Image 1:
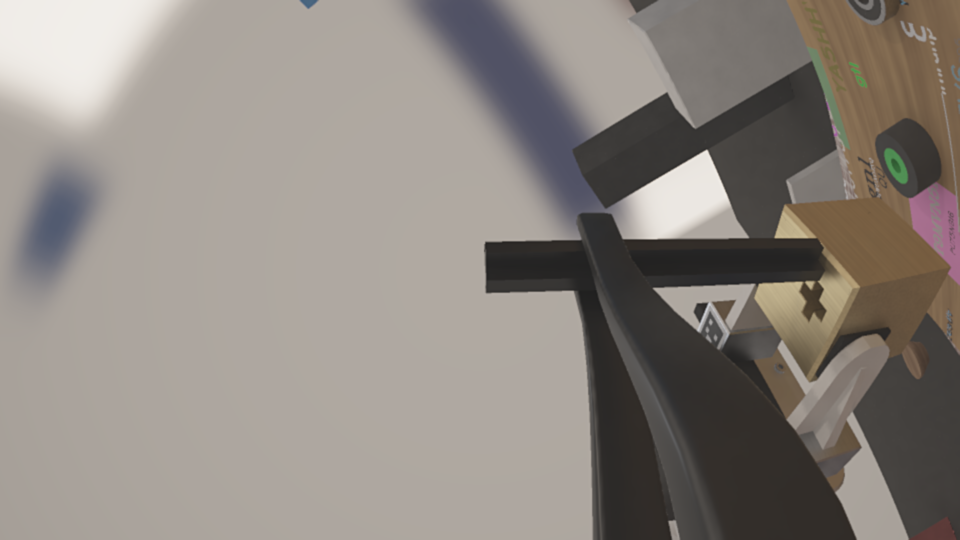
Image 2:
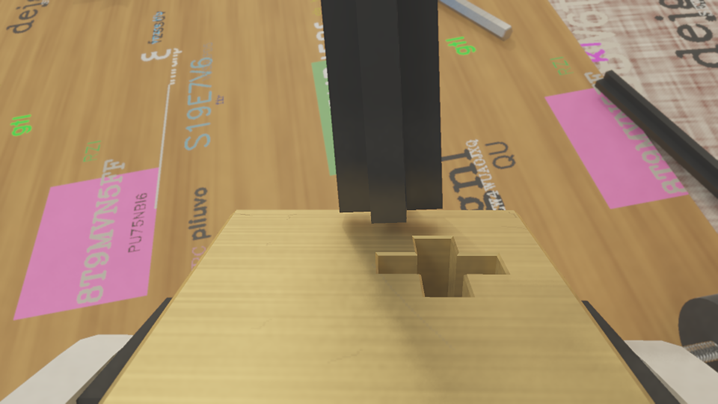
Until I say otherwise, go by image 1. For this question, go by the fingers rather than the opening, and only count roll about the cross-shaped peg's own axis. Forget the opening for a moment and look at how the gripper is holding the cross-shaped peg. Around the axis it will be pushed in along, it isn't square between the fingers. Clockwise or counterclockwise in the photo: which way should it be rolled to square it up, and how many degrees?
counterclockwise, 4.3 degrees
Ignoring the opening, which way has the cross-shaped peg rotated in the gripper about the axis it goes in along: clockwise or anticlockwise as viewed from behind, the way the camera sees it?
clockwise
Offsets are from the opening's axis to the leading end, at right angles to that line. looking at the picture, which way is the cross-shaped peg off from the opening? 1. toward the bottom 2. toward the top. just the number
2
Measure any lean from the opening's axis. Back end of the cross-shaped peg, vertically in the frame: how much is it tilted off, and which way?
5.2°, up
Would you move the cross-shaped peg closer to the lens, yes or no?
No
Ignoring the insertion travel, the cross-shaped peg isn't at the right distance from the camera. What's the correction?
Move it farther from the camera.
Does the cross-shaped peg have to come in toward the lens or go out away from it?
out
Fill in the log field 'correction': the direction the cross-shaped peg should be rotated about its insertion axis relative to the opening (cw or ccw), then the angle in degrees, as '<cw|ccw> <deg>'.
ccw 4.3
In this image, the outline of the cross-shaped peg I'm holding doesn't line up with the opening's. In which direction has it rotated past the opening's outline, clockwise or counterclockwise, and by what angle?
Clockwise, 4.3°.
